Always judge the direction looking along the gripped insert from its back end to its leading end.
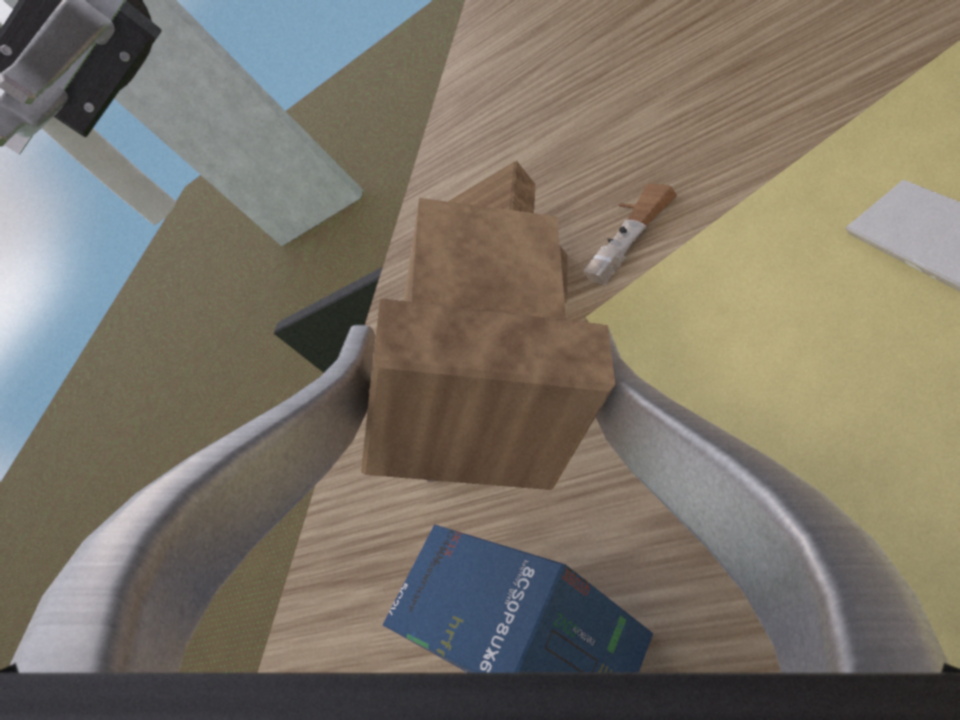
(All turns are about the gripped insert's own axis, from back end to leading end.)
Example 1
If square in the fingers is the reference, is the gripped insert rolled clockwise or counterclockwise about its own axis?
clockwise
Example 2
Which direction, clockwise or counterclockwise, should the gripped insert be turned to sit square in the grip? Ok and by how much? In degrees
10.3° counterclockwise
